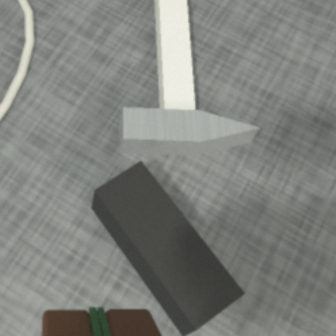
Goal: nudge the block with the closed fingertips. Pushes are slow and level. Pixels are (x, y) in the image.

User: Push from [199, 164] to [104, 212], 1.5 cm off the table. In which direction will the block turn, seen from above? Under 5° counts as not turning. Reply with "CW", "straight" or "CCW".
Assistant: CCW
